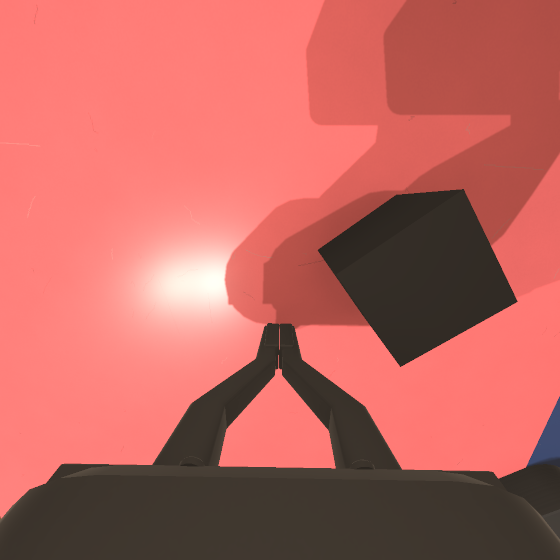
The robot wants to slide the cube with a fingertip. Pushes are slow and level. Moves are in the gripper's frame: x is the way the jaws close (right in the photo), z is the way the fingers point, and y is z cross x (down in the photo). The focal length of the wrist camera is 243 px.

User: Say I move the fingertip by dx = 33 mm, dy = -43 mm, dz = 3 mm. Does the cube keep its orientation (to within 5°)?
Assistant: No

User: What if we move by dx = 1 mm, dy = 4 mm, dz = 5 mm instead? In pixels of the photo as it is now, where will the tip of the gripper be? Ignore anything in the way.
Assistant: [280, 335]
